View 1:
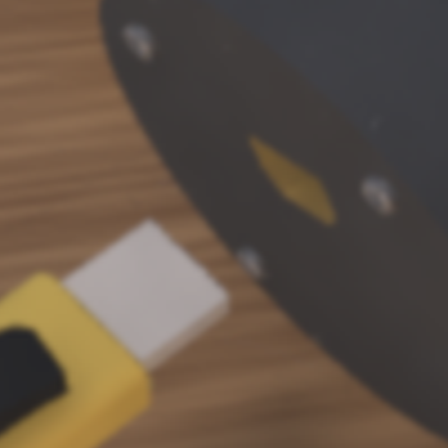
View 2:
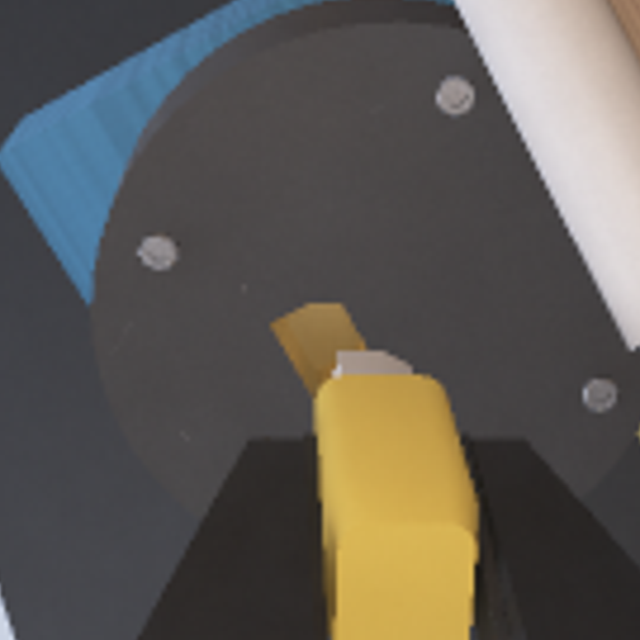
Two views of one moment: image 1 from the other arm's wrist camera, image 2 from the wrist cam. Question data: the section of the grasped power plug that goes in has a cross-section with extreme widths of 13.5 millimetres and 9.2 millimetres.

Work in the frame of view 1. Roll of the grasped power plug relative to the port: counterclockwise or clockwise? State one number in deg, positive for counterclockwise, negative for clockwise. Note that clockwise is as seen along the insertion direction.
-28.9
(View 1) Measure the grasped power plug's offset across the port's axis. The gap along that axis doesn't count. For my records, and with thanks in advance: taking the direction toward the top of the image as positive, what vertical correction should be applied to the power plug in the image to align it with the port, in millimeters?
+1.0 mm
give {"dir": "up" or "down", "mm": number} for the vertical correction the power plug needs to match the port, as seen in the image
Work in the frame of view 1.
{"dir": "up", "mm": 1.0}
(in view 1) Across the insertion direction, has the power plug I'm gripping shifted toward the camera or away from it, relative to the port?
It has shifted away from the camera.
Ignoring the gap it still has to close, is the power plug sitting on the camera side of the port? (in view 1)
No
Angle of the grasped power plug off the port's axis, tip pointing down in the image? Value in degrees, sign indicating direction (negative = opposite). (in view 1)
0.0
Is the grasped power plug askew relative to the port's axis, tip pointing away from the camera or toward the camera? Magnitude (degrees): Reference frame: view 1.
0.0°
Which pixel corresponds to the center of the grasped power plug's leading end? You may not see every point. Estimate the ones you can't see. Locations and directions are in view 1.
(190, 270)
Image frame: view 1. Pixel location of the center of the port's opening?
(295, 184)
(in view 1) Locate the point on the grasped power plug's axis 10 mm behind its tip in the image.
(121, 321)
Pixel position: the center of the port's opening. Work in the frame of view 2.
(326, 350)
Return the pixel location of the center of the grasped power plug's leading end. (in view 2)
(371, 400)
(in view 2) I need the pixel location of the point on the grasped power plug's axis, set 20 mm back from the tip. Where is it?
(383, 472)
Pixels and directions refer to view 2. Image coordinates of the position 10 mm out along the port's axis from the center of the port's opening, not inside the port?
(329, 379)
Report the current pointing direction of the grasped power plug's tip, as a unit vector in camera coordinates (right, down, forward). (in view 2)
[-0.02, -0.41, 0.91]
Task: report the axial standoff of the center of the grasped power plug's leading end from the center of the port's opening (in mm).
15.3
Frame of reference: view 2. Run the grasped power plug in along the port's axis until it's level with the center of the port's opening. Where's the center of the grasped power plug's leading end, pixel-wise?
(364, 353)
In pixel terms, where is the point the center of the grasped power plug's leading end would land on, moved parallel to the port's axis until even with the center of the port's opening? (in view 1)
(291, 197)
